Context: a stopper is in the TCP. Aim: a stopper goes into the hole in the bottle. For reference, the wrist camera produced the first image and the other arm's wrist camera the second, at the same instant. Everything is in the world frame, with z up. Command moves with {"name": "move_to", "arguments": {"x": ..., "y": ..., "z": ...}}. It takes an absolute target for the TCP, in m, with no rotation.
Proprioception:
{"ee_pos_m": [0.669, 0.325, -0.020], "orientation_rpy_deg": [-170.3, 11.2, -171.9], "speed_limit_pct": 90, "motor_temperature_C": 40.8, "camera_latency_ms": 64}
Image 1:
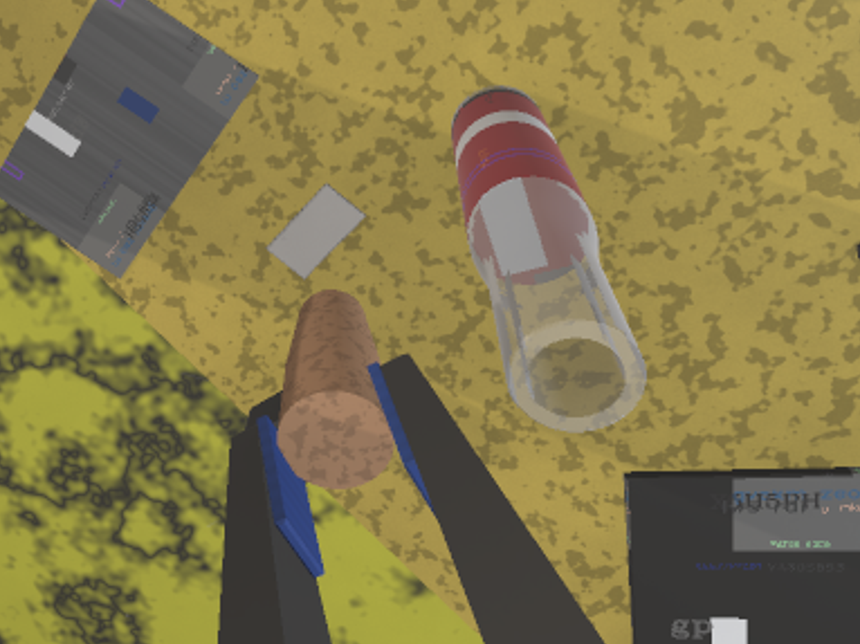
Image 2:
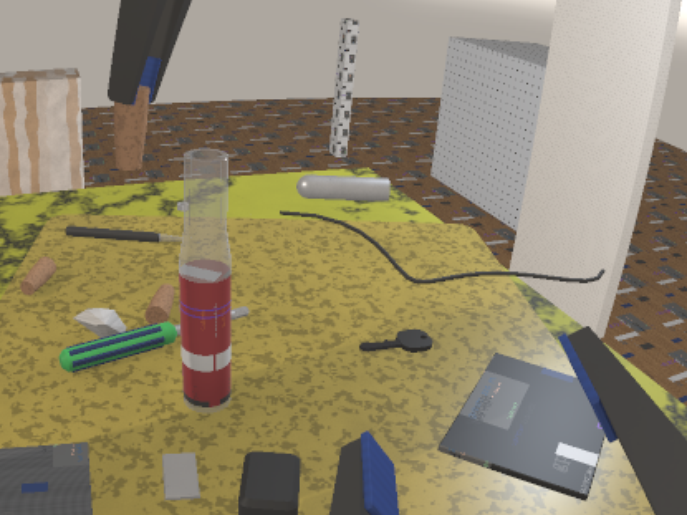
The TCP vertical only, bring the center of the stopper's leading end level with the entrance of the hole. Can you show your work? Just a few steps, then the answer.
Now at [0.669, 0.325, -0.020]
Move by [0.000, 0.000, -0.001]
x: 0.669 + 0.000 = 0.669
y: 0.325 + 0.000 = 0.325
z: -0.020 - 0.001 = -0.021
Answer: {"name": "move_to", "arguments": {"x": 0.669, "y": 0.325, "z": -0.021}}
